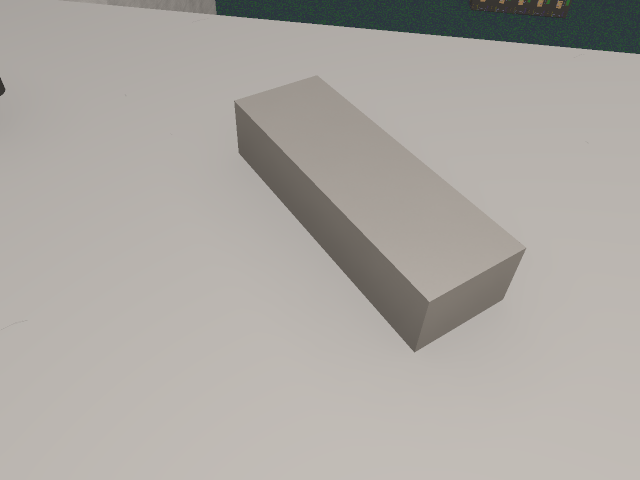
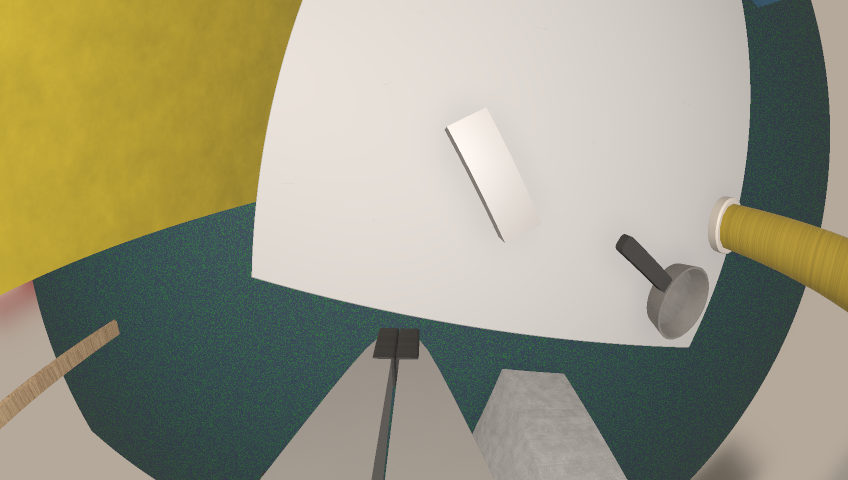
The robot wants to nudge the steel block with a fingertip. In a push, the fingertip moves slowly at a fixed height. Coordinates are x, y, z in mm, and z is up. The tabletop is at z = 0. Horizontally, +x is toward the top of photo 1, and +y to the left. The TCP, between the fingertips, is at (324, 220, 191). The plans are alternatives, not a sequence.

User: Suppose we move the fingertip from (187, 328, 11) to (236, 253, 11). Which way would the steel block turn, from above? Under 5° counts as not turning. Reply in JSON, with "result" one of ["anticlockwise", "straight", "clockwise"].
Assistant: {"result": "anticlockwise"}

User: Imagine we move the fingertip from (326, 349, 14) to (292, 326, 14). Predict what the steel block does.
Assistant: It slides along with almost no turn.

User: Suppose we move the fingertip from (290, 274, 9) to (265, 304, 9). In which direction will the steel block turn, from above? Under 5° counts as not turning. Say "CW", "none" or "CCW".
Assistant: CCW

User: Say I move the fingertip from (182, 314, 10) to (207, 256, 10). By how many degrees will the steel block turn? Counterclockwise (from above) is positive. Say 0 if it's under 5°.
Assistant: 31

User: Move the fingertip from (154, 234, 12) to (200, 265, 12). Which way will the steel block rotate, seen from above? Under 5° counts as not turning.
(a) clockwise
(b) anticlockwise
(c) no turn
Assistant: c

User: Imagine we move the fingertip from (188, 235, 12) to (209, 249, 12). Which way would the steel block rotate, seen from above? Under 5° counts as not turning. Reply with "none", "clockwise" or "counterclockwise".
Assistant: none

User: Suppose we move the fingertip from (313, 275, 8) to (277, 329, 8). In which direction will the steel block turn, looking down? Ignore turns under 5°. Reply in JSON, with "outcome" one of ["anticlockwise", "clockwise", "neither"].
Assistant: {"outcome": "anticlockwise"}

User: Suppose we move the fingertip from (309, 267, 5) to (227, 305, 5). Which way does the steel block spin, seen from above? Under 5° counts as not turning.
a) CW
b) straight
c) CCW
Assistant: c

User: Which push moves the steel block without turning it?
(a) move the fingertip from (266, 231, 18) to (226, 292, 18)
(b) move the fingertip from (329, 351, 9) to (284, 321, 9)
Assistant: (b)

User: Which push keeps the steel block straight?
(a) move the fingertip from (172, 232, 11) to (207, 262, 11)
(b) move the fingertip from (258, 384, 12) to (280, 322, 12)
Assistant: (a)
